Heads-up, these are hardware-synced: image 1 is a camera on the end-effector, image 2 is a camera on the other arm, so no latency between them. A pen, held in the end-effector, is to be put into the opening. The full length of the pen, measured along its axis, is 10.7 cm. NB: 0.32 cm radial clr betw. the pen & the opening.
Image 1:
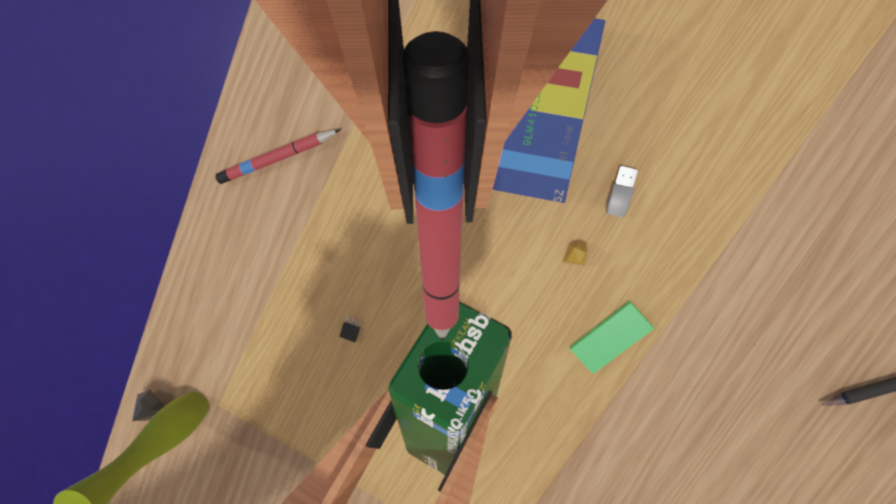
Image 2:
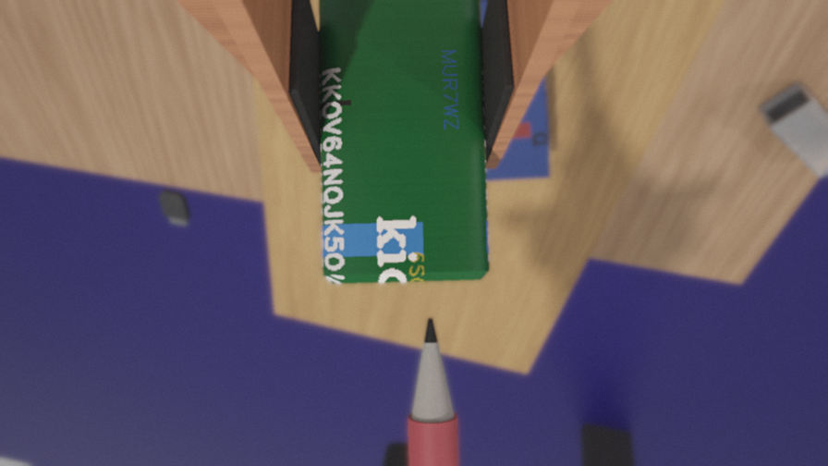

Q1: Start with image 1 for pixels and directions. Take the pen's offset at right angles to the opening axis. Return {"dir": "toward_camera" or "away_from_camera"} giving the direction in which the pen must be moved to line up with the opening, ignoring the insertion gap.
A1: {"dir": "toward_camera"}
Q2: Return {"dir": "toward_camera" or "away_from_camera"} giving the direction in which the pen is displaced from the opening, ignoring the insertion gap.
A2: {"dir": "away_from_camera"}
